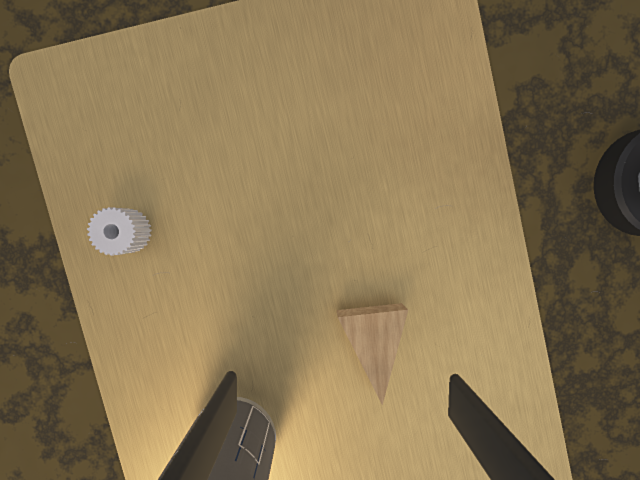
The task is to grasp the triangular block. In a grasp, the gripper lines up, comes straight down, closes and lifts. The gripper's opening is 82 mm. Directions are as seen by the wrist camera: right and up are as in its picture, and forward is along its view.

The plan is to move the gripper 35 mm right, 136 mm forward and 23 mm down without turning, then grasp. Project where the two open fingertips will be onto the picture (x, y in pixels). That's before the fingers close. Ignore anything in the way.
(322, 338) and (420, 339)

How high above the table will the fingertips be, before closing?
7 mm

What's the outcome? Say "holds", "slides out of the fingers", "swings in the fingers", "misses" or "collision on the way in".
holds

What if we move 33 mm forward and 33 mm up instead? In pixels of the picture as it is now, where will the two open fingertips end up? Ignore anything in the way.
(255, 293) and (419, 295)

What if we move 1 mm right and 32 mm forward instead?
(256, 360) and (422, 362)

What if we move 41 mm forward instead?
(258, 353) and (414, 355)

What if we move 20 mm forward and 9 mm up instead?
(249, 350) and (429, 353)

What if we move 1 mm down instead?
(237, 394) and (447, 397)

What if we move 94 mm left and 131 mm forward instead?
(166, 312) and (266, 313)

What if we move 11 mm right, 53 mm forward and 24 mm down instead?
(283, 387) and (427, 389)

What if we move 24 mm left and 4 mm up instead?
(177, 383) and (387, 385)
